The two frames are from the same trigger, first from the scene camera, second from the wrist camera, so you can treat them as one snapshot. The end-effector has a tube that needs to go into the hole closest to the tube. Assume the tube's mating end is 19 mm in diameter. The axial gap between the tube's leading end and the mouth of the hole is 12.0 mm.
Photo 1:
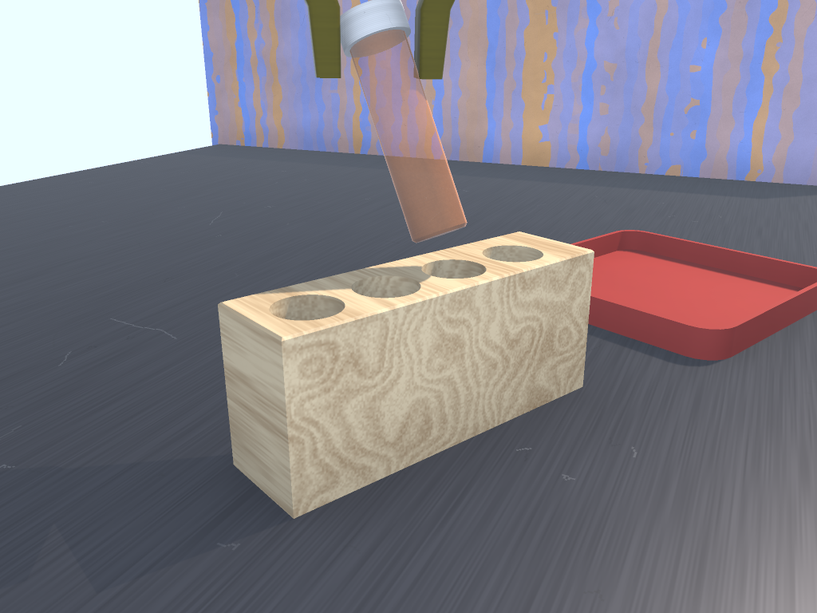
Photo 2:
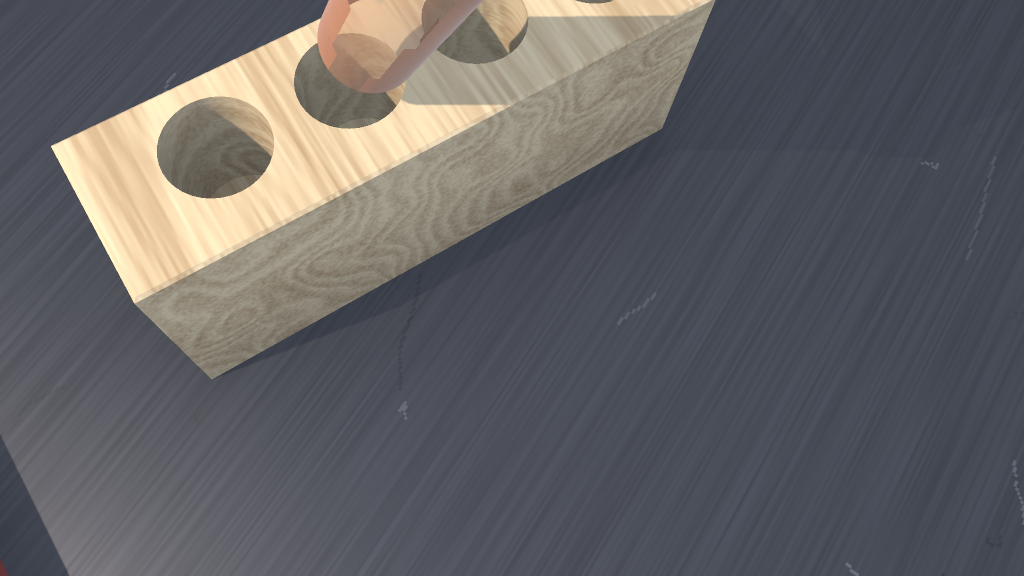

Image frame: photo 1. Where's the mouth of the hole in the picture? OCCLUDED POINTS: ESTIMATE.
(453, 268)
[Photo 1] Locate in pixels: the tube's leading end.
(440, 234)
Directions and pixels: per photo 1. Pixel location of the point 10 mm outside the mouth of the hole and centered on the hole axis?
(454, 239)
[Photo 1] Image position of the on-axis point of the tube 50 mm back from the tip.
(392, 88)
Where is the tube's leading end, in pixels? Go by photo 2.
(368, 43)
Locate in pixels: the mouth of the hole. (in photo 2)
(350, 79)
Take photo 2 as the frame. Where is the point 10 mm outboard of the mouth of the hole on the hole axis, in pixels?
(344, 50)
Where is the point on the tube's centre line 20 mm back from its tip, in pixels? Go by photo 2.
(390, 11)
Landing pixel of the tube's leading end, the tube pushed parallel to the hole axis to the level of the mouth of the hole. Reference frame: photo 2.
(374, 79)
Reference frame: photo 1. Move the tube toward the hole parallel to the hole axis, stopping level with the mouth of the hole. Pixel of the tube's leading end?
(440, 269)
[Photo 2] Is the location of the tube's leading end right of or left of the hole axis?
Right
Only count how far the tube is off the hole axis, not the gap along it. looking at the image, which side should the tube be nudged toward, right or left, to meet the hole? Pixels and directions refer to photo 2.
left
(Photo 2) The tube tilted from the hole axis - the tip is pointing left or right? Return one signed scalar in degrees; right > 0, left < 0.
-12
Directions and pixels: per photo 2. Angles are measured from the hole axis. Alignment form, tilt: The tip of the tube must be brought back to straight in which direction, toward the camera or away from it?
The tip must be brought back 22° toward the camera.
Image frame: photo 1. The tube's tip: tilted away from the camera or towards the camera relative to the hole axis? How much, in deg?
Towards, 16°
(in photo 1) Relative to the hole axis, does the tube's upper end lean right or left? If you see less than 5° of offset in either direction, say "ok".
Left
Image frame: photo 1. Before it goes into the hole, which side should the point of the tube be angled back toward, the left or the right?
It should be angled back toward the left.
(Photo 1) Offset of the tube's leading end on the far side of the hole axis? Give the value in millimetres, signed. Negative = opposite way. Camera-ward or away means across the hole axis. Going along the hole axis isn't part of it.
-1.2
